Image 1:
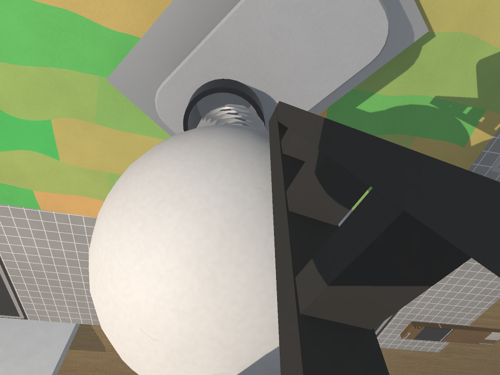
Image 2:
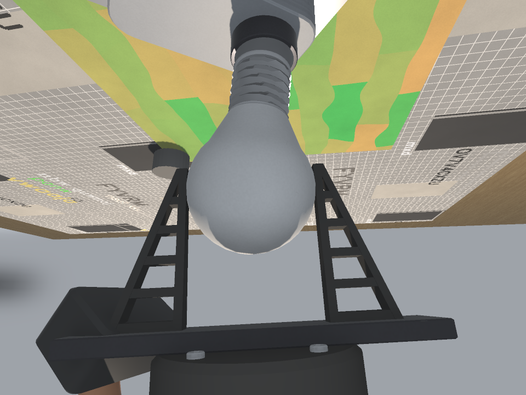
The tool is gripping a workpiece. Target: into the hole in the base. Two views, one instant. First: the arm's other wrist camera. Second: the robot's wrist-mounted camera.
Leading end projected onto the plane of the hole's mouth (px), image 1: (232, 129)
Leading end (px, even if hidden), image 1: (231, 139)
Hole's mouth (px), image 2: (264, 60)

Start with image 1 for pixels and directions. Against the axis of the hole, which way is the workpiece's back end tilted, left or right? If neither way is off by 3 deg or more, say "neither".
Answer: neither

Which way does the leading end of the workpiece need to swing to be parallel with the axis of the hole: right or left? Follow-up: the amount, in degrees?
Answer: Right, 1 deg
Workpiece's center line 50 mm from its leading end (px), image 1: (230, 231)
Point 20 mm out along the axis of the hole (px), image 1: (221, 155)
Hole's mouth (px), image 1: (224, 128)
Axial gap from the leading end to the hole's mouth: 7.6 mm
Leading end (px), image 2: (262, 69)
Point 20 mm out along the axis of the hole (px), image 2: (263, 98)

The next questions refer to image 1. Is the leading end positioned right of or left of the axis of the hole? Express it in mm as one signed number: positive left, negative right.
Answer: -3.1

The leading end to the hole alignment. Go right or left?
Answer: Left

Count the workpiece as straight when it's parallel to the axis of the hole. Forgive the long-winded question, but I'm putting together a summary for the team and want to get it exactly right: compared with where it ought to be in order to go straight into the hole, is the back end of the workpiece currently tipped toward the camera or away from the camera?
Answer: Toward
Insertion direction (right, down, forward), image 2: [0.01, -0.95, 0.31]
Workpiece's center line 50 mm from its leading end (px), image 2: (252, 175)
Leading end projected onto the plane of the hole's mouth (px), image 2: (262, 55)
